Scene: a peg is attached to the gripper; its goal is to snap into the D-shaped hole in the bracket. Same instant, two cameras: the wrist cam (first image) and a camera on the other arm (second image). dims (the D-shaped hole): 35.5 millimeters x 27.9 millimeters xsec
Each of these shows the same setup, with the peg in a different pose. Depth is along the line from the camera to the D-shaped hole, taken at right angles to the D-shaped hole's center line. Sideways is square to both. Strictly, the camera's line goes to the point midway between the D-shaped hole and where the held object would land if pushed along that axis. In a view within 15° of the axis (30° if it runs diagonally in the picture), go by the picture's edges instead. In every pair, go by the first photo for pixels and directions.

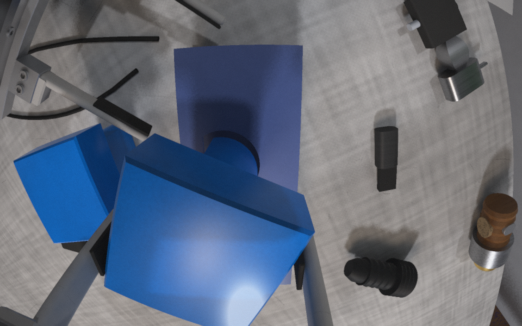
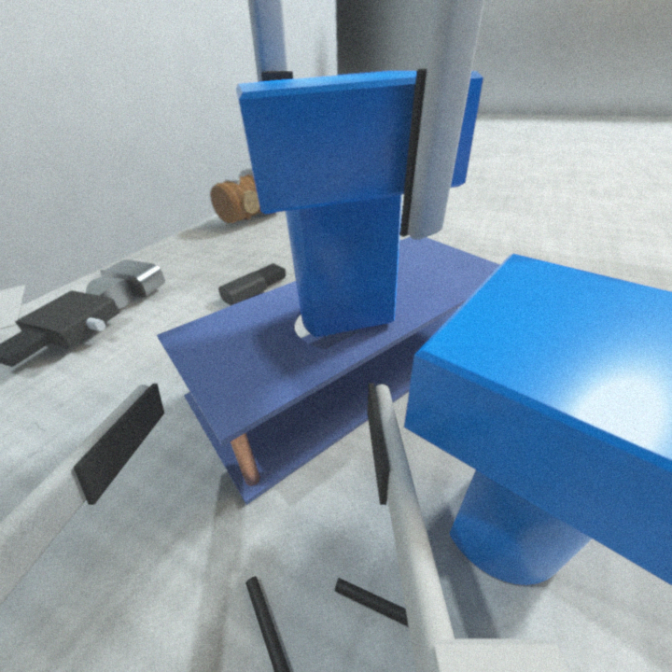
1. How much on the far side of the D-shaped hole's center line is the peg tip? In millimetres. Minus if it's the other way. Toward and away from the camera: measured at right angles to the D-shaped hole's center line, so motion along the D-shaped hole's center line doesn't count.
3

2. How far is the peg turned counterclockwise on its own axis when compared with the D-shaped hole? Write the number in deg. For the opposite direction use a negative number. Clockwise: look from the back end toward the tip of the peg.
-24
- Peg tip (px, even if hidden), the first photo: (222, 170)
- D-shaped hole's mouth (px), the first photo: (224, 164)
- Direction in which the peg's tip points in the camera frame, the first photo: [-0.01, -0.35, 0.94]

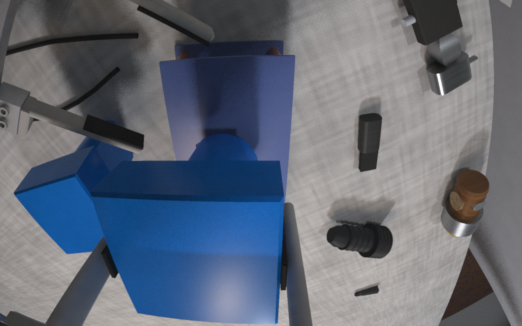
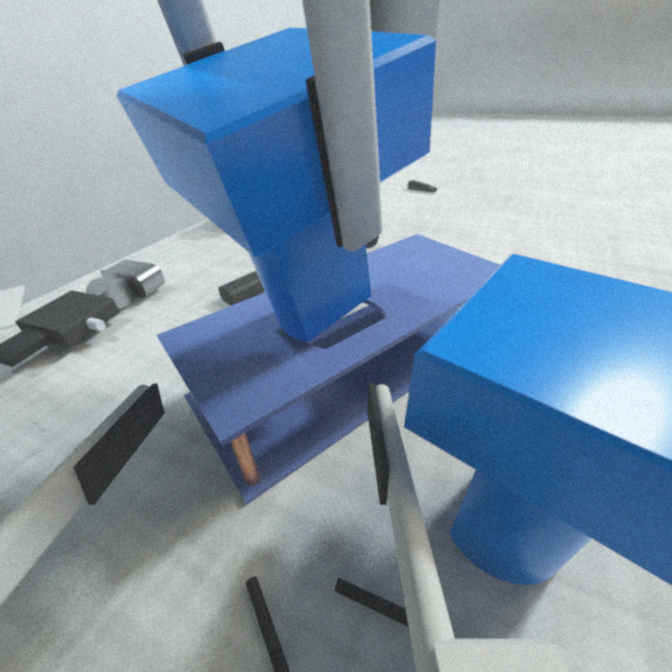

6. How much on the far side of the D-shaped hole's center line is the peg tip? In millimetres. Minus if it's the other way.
-5

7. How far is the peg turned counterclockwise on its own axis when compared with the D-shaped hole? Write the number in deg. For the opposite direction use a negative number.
0
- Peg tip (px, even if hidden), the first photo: (223, 166)
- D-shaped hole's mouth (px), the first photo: (218, 166)
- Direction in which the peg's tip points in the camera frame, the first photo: [0.00, -0.39, 0.92]

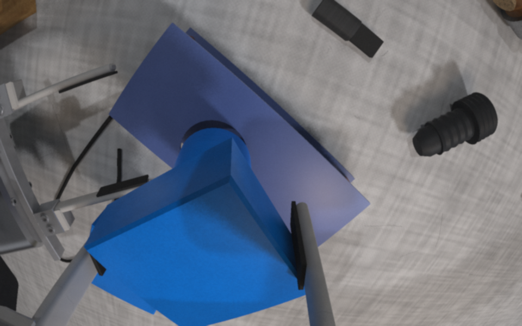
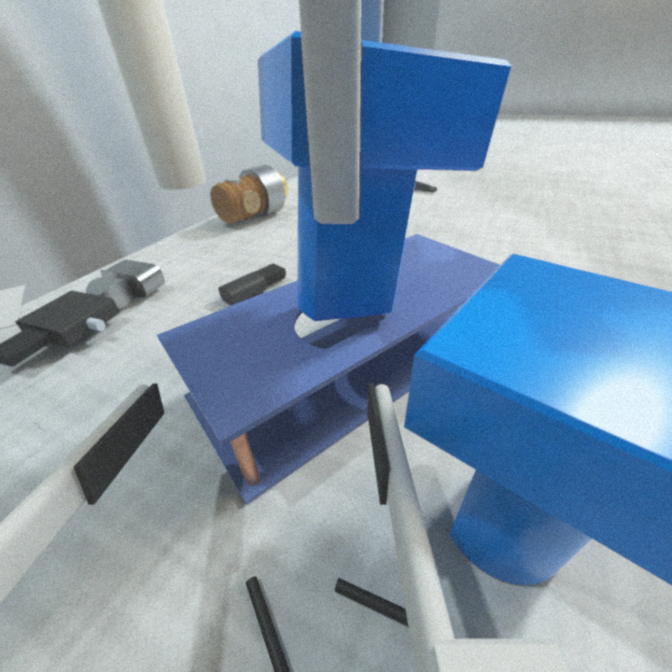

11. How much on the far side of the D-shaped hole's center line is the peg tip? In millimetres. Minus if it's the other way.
0

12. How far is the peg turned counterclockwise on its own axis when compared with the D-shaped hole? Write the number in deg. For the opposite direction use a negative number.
-21
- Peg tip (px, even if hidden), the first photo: (214, 160)
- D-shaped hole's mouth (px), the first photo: (212, 153)
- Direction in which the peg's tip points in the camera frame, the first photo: [-0.09, -0.47, 0.88]

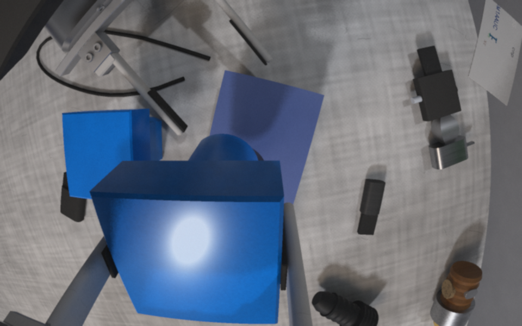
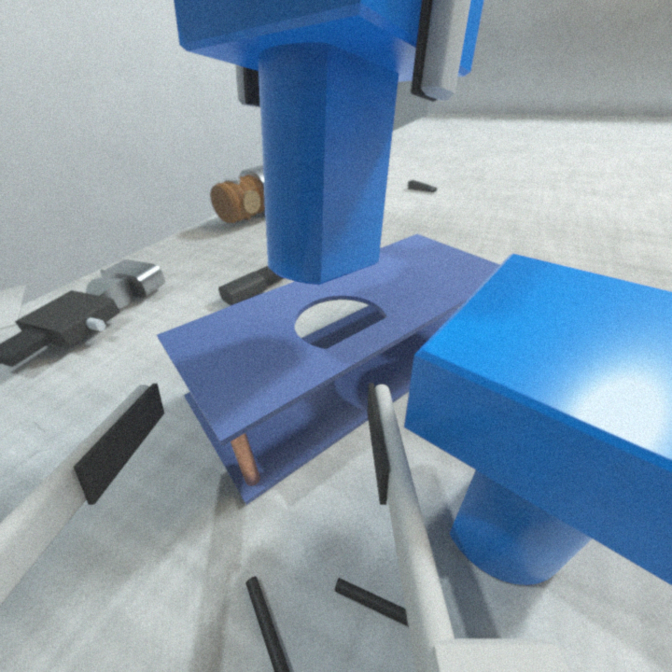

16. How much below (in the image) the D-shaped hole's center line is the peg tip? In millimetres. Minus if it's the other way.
-10

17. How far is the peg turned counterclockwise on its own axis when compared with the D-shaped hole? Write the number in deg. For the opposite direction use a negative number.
14
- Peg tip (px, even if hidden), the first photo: (223, 166)
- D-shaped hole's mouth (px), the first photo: (237, 173)
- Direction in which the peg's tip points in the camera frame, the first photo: [0.00, -0.39, 0.92]

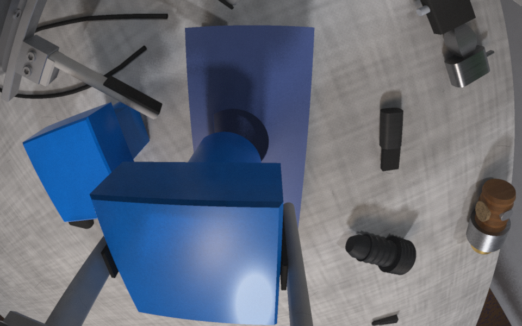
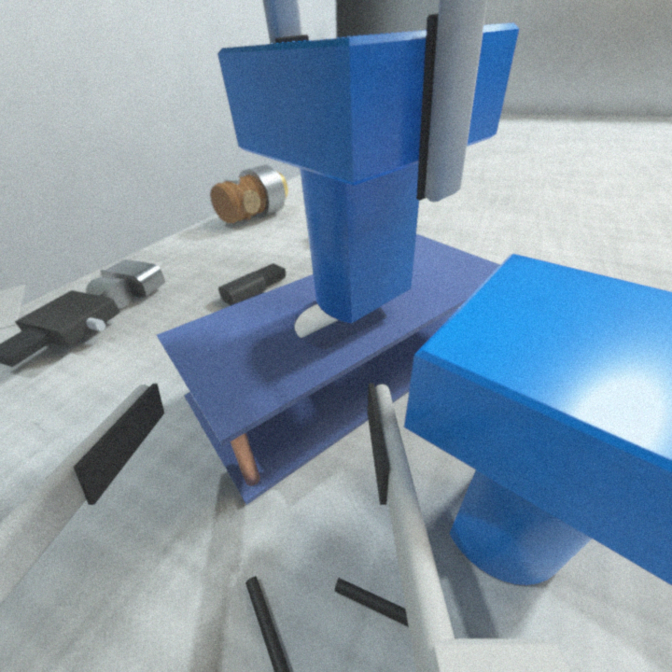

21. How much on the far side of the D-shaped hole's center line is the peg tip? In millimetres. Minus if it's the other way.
9

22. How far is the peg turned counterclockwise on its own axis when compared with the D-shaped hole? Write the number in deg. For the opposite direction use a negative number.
1
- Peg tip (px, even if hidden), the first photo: (226, 164)
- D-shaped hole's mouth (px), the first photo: (234, 142)
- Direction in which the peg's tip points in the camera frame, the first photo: [0.02, -0.42, 0.91]
